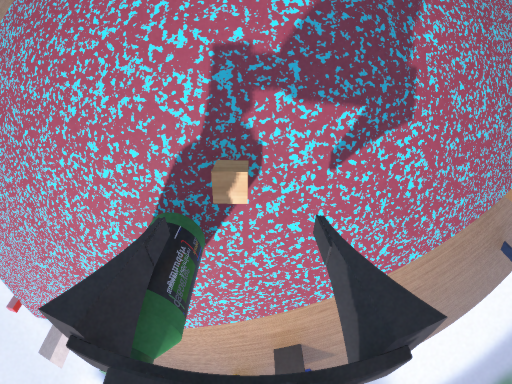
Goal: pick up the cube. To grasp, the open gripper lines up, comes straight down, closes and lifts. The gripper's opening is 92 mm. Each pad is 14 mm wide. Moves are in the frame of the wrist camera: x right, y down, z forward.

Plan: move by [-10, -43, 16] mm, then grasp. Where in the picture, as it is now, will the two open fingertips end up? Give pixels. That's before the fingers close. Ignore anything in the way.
[164, 162] and [293, 158]

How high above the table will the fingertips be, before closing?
8 mm

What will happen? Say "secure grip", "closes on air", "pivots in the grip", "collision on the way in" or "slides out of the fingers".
secure grip

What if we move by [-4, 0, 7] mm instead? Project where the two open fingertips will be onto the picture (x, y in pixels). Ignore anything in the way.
[166, 224] and [305, 222]

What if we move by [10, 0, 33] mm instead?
[196, 219] and [315, 217]

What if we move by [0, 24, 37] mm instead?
[187, 247] and [300, 246]

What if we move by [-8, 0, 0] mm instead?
[156, 225] and [301, 224]

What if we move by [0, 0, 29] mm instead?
[182, 220] and [303, 218]
